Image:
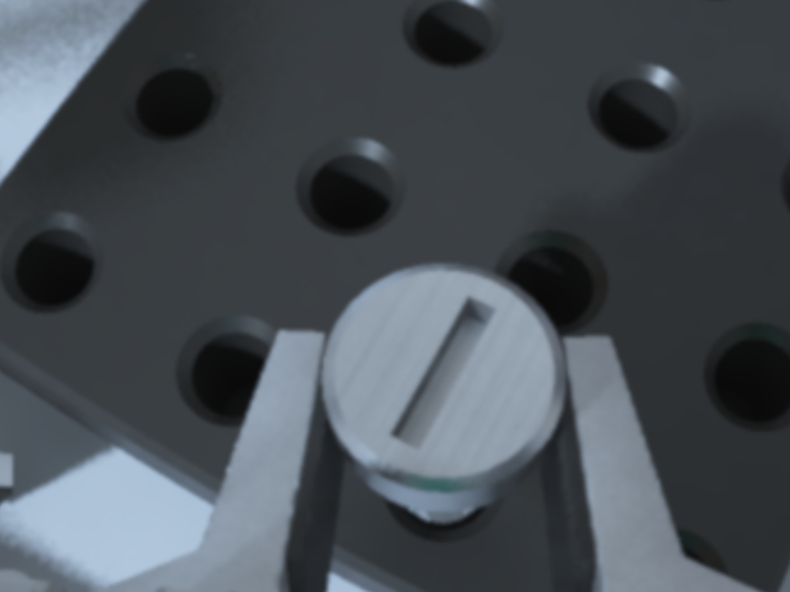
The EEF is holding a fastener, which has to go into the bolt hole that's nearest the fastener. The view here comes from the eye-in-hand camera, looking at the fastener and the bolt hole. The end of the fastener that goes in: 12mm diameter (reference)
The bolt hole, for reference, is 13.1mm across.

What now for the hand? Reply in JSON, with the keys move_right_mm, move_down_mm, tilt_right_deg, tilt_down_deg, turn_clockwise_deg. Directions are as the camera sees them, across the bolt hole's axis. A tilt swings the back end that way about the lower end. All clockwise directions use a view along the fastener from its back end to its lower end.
{"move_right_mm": 0.2, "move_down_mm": -0.2, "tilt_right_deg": 0, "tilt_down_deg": 0, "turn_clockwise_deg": 0}
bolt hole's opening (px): (444, 482)
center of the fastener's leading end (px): (442, 481)
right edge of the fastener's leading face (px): (485, 481)
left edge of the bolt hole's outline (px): (396, 481)
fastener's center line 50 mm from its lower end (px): (444, 376)
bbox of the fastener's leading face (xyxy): [399, 440, 485, 522]
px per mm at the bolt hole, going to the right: 7.4
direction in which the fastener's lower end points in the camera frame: [-0.02, 0.57, 0.82]
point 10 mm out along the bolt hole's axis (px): (444, 467)
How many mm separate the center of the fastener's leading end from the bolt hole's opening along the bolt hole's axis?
Can't tell exactly when looking along the axis: roughly 0 to 14 mm. A side view would settle it.
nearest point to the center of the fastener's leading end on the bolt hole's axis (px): (444, 479)
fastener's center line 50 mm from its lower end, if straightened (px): (444, 374)
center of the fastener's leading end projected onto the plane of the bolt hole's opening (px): (442, 484)
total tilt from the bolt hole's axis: 0.2°
